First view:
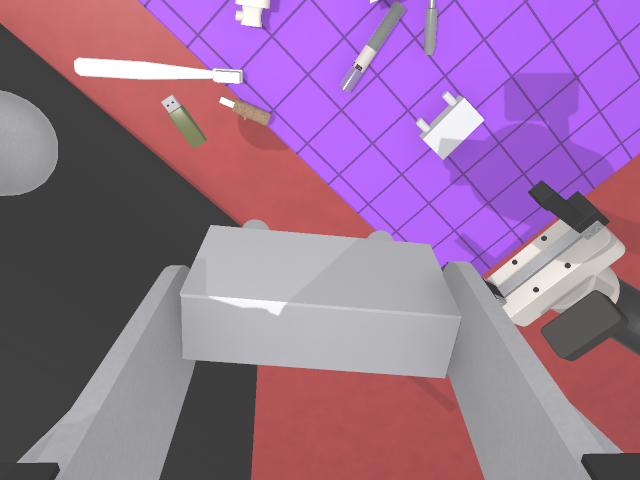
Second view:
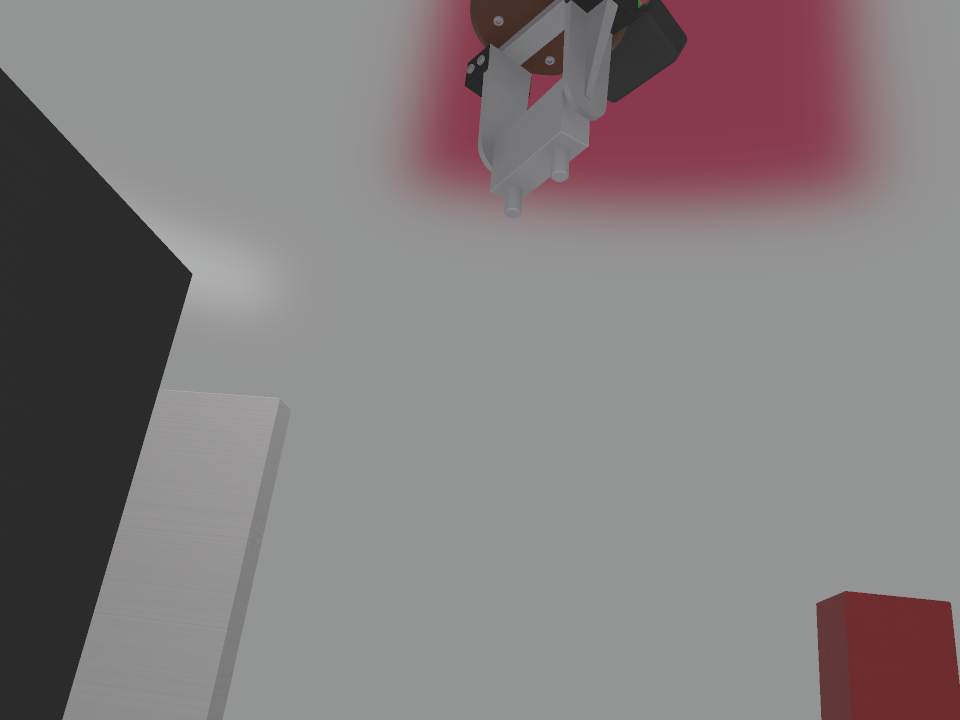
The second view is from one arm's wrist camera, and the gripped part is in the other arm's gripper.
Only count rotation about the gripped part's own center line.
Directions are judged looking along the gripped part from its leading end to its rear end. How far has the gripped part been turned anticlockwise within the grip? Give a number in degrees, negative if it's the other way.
6
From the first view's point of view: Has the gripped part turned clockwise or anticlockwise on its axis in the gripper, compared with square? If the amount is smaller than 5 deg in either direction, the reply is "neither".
clockwise
